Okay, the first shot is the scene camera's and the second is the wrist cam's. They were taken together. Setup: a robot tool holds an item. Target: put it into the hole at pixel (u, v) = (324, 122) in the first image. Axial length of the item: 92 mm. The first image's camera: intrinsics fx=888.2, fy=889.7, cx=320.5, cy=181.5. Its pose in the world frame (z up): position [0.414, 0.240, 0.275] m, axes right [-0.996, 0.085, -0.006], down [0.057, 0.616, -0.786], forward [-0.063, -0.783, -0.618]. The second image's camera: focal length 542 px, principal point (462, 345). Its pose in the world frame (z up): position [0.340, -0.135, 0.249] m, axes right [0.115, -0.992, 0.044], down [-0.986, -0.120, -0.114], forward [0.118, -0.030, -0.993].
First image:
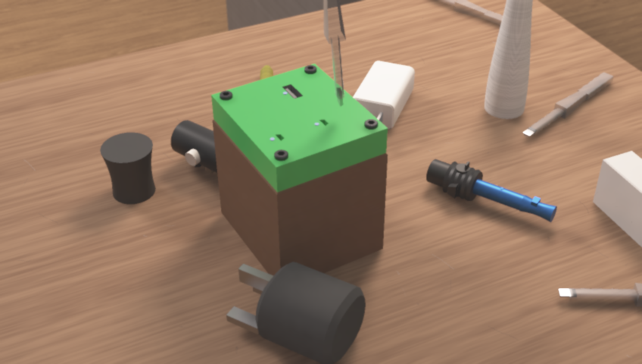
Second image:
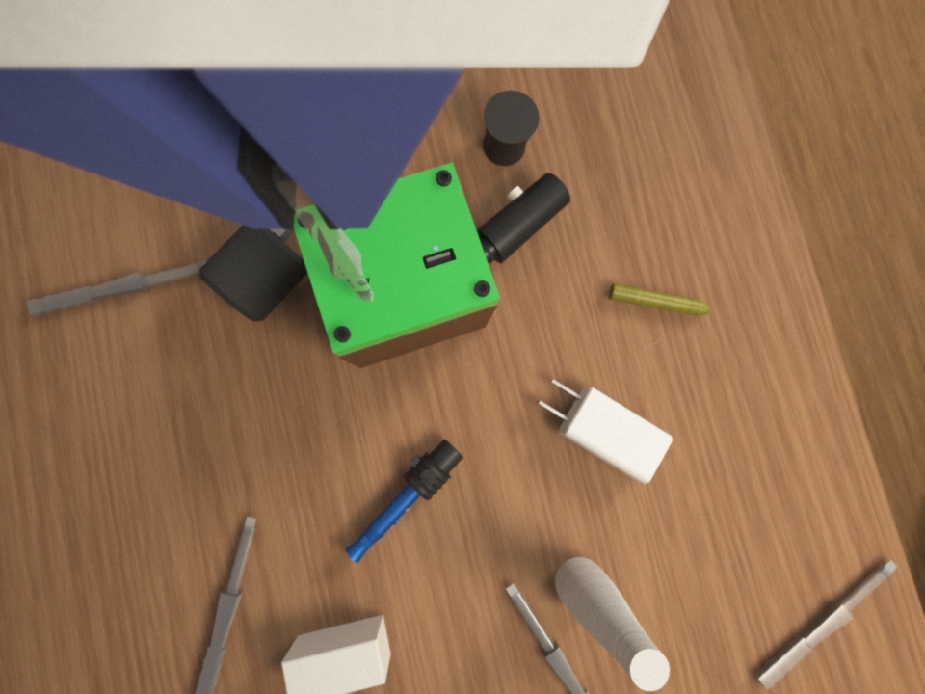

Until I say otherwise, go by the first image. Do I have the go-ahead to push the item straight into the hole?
Not yet. Swing the item's top 4° right and 4° away from the camera, pivoting on its leading end. Roll it 15° counterclockwise, as seen from its top. Move the item 7.4 mm left and 4.4 mm toward the camera. Then guide it straight in.
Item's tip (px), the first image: (340, 103)
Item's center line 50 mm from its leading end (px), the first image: (332, 9)
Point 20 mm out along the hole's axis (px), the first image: (324, 85)
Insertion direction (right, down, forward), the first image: [0.01, 0.79, 0.62]
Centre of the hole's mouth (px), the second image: (363, 282)
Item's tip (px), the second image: (367, 299)
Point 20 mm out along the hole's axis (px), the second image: (355, 269)
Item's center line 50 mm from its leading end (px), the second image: (337, 248)
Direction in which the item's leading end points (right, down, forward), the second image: [0.00, 0.20, 0.98]
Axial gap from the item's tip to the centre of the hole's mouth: 7.3 mm
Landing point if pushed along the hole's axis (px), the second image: (370, 303)
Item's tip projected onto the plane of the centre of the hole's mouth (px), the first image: (340, 116)
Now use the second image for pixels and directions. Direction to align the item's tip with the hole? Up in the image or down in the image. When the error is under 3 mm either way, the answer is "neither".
Up
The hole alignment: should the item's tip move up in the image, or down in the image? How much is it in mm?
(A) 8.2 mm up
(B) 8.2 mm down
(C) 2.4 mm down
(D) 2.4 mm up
A
